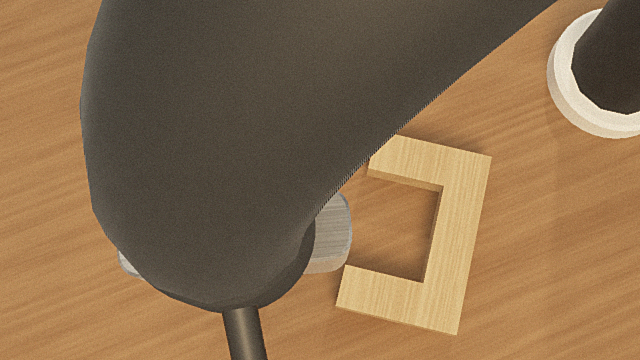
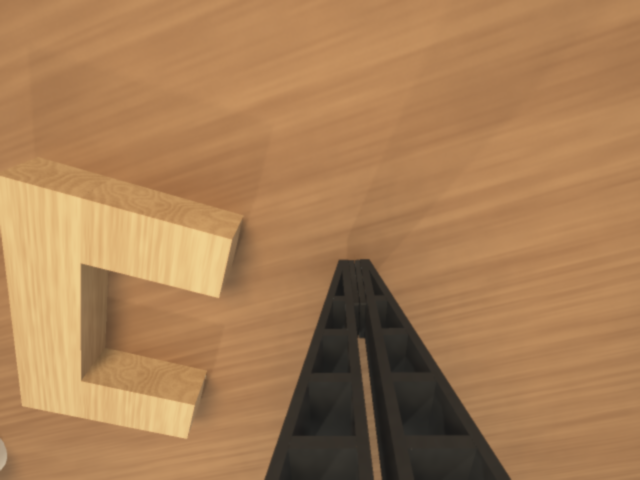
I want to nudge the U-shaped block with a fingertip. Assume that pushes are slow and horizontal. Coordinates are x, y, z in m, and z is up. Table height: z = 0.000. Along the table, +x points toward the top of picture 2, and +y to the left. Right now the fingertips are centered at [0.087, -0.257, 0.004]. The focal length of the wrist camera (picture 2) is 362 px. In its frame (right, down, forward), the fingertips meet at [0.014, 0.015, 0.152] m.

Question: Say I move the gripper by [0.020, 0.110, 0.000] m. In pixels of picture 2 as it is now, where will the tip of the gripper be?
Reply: [77, 231]

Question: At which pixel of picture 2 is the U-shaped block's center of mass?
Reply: [105, 314]

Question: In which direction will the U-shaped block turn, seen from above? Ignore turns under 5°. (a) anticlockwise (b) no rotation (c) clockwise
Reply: a
